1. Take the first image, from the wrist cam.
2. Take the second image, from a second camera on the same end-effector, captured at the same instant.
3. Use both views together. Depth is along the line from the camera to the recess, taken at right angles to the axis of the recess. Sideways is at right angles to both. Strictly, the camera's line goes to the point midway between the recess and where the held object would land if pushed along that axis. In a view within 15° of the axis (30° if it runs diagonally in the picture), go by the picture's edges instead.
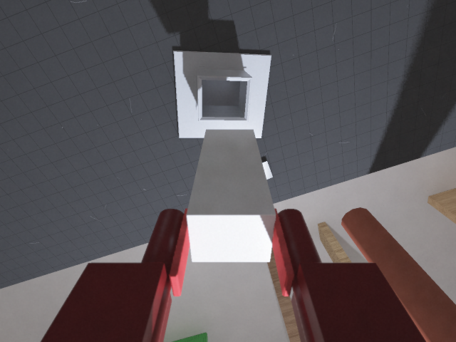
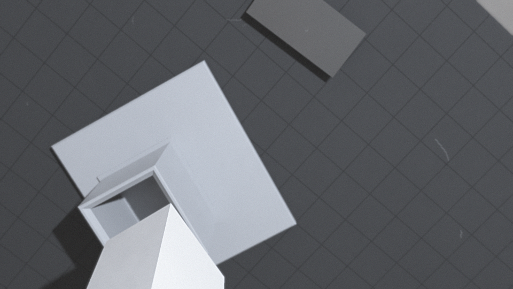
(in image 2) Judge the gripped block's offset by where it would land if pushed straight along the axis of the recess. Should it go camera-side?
No.
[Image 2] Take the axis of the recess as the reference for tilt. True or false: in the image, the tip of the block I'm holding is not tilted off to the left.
False
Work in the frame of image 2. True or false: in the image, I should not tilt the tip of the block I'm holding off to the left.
True
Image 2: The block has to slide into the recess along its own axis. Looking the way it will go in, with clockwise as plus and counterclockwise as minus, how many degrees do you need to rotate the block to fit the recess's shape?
+3°
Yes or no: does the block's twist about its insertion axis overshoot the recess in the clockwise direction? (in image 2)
No
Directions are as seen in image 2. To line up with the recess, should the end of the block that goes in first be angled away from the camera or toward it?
away
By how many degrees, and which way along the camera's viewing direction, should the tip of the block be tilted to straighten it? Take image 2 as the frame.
3° away from the camera
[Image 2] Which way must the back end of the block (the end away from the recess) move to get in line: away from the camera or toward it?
Toward it
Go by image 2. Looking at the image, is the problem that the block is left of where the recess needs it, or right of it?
It's right of it.
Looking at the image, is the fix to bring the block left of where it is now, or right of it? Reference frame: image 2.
The fix is to bring it left.
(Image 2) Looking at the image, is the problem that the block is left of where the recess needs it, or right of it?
It's right of it.
